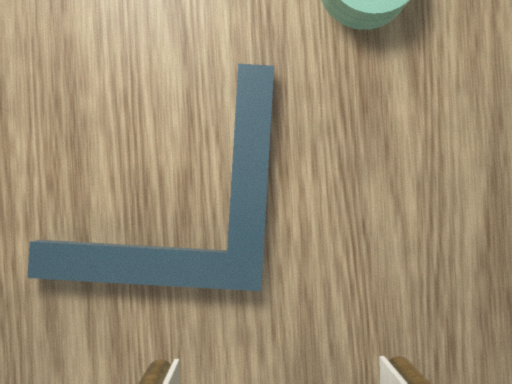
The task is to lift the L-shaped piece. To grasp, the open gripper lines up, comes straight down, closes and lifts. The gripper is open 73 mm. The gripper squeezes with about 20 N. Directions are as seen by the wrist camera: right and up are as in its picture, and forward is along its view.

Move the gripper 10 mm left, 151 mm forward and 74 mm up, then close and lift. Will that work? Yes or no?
Yes

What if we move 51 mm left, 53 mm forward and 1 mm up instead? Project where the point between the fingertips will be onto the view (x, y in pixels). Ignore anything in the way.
(169, 327)

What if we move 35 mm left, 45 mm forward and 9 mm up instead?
(199, 313)
